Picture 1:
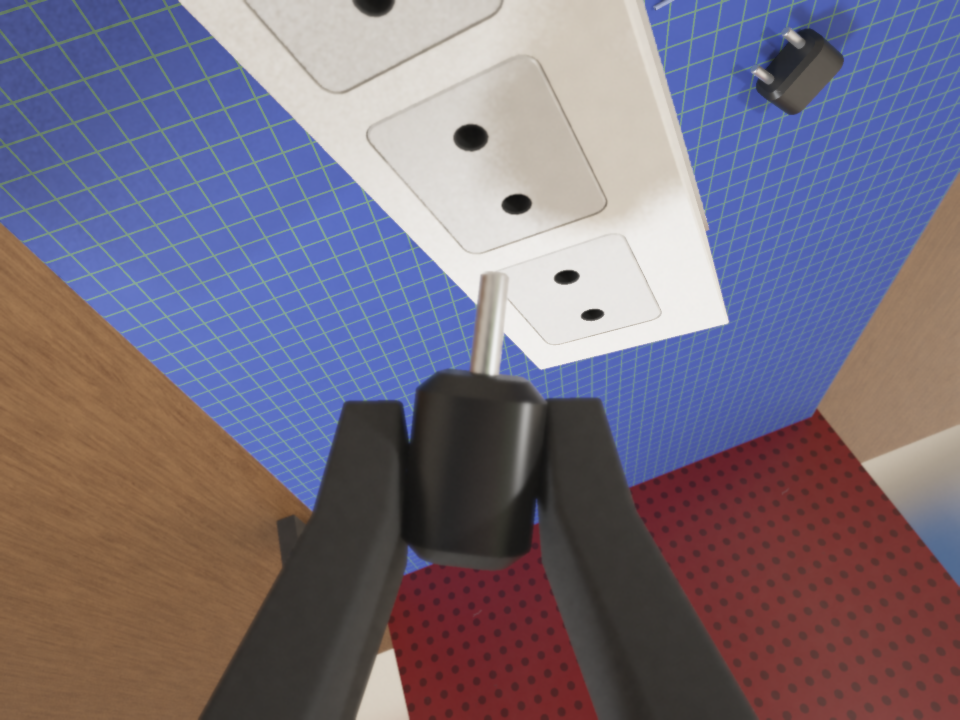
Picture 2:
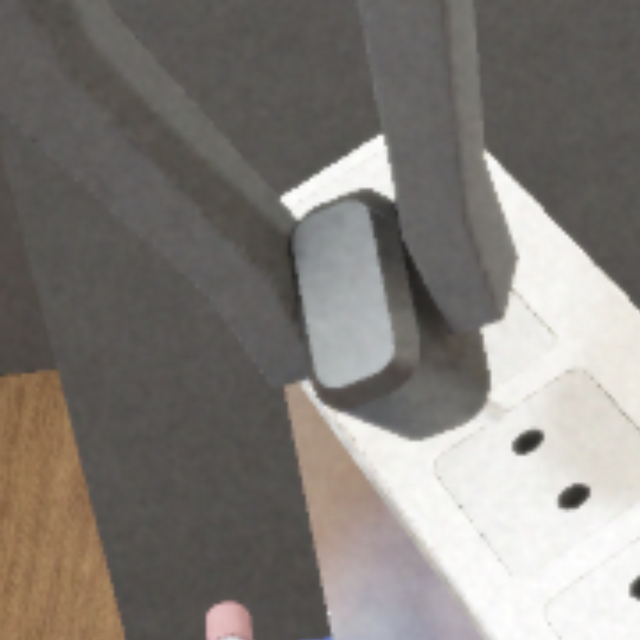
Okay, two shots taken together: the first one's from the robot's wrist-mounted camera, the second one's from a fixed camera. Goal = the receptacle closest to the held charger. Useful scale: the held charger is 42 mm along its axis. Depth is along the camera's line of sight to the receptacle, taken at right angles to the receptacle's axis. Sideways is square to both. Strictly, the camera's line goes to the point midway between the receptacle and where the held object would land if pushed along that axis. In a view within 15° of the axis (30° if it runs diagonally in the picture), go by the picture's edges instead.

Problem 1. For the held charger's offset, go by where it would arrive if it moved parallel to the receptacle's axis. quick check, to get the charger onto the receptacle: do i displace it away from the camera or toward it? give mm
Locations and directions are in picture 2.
toward the camera, 1.8 mm
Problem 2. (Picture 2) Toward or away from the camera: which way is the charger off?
Away from the camera
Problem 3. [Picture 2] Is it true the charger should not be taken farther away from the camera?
Yes
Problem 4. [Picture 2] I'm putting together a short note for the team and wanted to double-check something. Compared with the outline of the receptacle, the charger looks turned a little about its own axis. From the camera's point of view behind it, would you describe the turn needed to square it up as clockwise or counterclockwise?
Counterclockwise
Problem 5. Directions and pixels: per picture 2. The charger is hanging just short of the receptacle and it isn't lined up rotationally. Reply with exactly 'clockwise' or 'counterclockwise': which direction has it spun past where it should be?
clockwise
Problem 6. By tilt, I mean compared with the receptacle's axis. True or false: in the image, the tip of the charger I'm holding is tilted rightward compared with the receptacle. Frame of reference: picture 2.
True
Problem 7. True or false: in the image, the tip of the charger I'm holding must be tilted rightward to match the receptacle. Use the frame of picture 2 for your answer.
False
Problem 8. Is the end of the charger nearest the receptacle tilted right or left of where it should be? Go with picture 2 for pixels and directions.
right
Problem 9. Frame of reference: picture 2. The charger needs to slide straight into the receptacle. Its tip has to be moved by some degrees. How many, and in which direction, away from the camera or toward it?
24 degrees, toward the camera.
